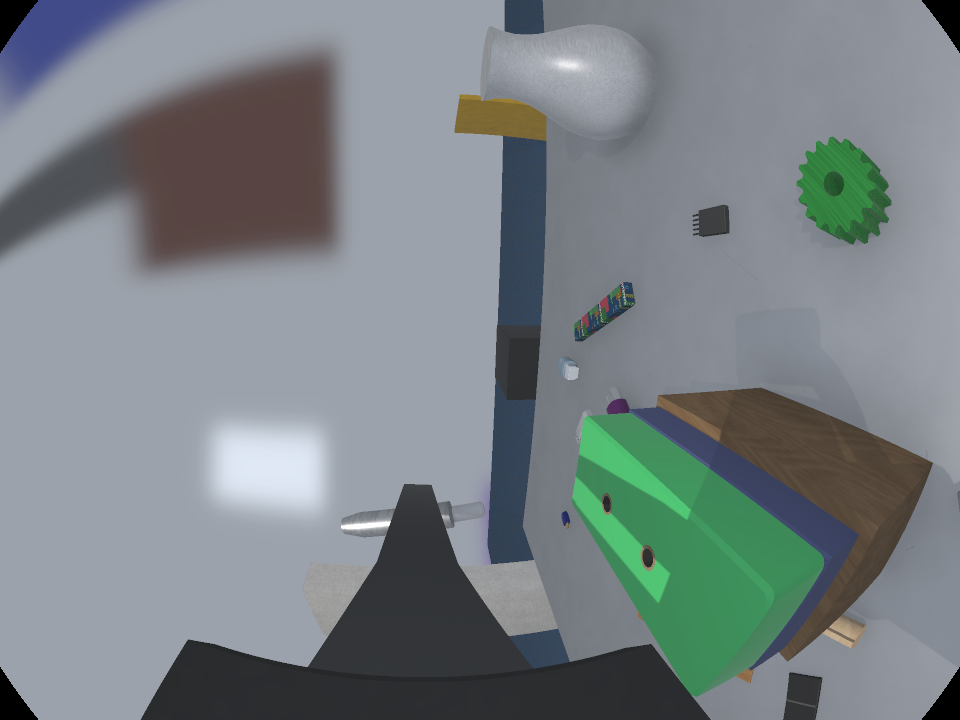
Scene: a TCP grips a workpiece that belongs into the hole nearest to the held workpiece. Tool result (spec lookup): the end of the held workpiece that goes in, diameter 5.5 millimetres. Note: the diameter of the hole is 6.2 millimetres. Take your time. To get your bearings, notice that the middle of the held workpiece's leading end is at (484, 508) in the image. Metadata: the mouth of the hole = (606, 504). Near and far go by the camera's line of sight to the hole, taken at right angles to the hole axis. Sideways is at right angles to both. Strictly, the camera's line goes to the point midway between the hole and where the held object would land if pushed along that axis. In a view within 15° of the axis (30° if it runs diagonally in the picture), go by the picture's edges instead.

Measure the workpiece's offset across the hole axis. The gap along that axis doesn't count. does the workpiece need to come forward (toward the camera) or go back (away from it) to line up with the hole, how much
back, 2.4 mm

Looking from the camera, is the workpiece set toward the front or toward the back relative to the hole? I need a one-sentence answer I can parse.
It is set toward the front.

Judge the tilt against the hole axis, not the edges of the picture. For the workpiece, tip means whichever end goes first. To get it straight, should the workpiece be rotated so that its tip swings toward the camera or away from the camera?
Away from the camera

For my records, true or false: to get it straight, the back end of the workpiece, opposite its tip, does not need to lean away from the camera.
True

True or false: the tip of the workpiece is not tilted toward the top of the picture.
False

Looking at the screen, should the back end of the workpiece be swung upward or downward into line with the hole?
upward
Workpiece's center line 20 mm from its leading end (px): (425, 518)
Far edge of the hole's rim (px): (603, 504)
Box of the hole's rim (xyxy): [603, 495, 610, 512]
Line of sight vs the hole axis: 64 degrees
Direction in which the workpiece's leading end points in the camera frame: [0.98, -0.20, -0.01]
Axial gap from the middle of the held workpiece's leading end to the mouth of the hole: 44.9 mm
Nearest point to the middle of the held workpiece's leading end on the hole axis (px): (483, 517)
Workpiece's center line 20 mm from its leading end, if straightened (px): (422, 510)
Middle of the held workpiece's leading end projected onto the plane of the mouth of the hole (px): (608, 495)
